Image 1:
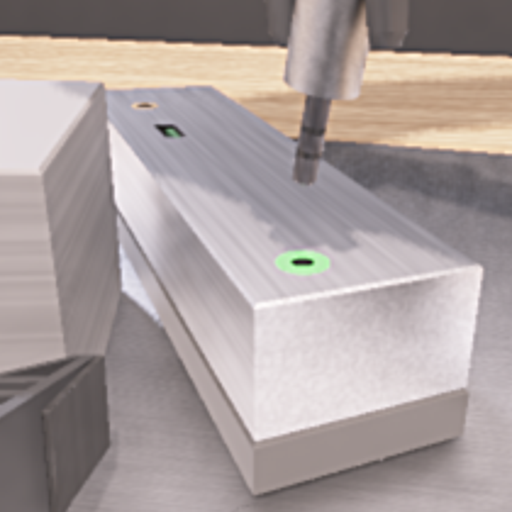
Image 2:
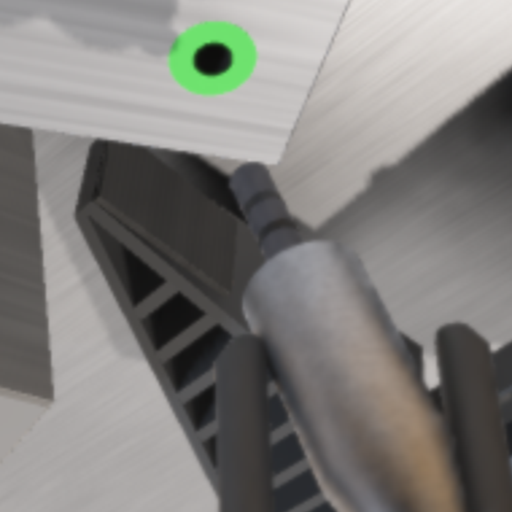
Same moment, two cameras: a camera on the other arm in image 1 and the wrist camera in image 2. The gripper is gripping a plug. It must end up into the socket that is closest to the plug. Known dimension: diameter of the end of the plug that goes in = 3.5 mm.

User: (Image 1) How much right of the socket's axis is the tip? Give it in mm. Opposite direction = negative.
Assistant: -0.3
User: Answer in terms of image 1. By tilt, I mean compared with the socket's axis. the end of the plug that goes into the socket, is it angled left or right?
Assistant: left
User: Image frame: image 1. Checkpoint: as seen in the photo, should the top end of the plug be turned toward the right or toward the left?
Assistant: left
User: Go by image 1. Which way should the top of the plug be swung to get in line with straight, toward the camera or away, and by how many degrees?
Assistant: Away from the camera, 5.7°
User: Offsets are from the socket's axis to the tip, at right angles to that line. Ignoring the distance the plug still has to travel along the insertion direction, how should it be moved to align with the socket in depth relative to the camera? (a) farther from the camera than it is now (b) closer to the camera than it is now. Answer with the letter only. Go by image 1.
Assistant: a
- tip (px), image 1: (303, 182)
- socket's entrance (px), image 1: (302, 262)
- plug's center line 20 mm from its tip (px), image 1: (330, 39)
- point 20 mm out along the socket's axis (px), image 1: (306, 131)
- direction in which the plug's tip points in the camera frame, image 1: [-0.20, 0.85, 0.50]
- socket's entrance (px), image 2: (212, 59)
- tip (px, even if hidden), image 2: (247, 173)
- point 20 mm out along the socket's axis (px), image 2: (245, 222)
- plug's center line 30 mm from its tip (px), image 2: (378, 445)
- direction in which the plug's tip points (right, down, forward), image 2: [-0.34, -0.79, 0.51]
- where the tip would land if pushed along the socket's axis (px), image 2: (226, 70)
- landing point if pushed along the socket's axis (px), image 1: (300, 267)
